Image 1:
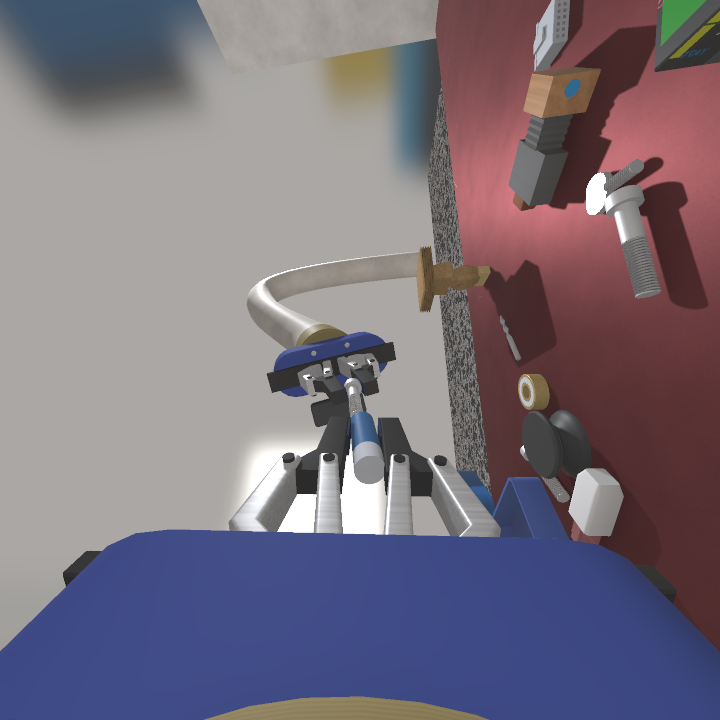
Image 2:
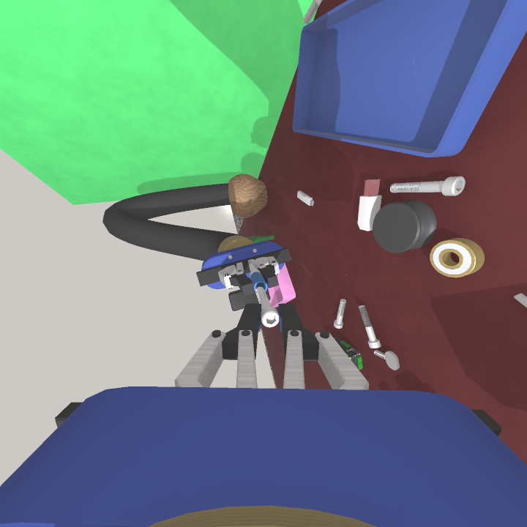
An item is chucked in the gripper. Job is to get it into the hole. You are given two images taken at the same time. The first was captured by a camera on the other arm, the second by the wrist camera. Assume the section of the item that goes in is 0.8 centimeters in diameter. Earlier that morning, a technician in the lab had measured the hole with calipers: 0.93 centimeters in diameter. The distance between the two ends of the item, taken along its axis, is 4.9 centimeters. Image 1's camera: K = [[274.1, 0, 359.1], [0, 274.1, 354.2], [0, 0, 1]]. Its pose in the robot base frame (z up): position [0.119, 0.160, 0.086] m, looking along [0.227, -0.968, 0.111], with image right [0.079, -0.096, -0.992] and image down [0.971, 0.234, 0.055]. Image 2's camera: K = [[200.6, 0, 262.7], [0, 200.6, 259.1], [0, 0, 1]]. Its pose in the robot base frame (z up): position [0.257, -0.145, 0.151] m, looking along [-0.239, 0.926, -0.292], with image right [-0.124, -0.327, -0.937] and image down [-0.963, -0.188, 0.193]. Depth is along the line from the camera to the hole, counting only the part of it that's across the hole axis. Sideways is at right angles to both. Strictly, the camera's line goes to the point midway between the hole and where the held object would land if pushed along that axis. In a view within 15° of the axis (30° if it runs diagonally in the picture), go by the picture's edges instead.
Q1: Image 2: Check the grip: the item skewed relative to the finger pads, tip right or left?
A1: left

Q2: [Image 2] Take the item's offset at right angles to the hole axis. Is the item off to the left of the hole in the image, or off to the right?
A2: It's off to the left.

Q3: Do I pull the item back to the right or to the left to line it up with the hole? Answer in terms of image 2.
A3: right

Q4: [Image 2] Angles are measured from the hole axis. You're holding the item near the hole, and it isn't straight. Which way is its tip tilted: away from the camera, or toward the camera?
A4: toward
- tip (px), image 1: (357, 416)
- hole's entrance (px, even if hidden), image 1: (361, 422)
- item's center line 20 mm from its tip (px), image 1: (354, 401)
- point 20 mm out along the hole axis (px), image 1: (359, 407)
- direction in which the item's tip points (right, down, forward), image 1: [0.07, 0.26, -0.96]
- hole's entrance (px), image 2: (260, 287)
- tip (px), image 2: (259, 290)
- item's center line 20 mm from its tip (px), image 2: (263, 300)
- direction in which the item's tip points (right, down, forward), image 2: [-0.17, -0.25, 0.95]
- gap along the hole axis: 7.7 mm
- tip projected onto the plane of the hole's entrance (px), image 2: (258, 287)
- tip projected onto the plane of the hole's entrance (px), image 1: (357, 423)

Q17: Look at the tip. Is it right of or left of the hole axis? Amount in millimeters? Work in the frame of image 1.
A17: left, 2.2 mm

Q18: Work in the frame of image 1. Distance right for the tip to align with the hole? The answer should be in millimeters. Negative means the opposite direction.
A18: 2.2

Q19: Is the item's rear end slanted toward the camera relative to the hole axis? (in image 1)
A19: yes
